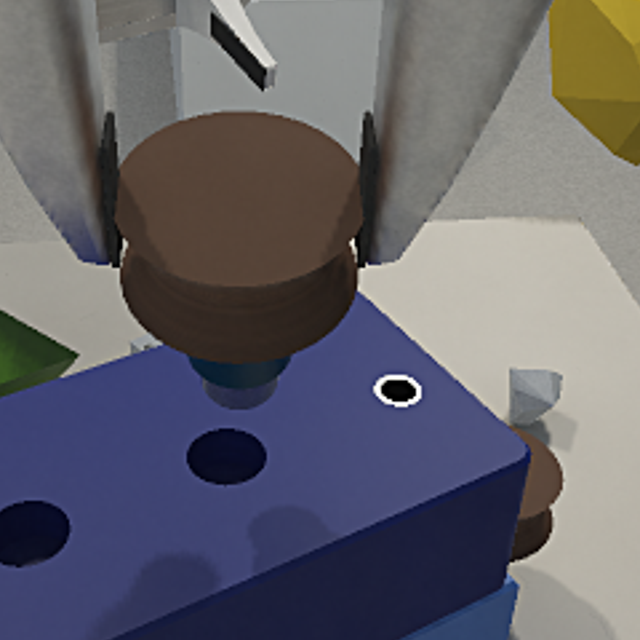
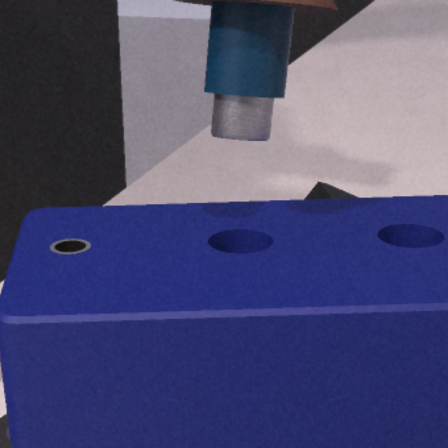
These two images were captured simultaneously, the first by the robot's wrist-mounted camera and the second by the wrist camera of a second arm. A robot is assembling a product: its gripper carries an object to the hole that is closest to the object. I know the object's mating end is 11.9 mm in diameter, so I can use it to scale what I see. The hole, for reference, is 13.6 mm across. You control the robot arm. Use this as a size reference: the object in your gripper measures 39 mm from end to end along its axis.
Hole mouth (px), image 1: (226, 456)
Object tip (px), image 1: (239, 380)
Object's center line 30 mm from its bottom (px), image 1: (239, 243)
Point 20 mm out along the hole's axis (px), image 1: (225, 363)
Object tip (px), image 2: (240, 138)
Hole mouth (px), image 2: (240, 241)
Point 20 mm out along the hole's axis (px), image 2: (241, 145)
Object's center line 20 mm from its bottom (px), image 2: (250, 31)
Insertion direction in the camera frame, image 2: [0.03, 0.86, 0.51]
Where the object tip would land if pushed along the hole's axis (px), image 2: (238, 232)
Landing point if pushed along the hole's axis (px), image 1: (239, 474)
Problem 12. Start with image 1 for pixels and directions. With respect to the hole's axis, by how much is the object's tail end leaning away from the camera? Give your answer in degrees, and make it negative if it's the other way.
-13
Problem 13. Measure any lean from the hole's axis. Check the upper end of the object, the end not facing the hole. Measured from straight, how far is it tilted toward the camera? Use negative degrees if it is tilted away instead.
13°
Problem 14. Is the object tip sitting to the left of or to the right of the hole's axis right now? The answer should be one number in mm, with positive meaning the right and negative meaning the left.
+2.2
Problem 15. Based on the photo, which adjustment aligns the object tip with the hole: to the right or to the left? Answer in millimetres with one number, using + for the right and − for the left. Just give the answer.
-2.2
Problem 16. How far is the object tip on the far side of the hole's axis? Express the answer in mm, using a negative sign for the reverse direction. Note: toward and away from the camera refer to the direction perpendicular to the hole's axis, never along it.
-4.2
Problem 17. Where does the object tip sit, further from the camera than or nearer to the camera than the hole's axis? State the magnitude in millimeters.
Nearer, 4.2 mm
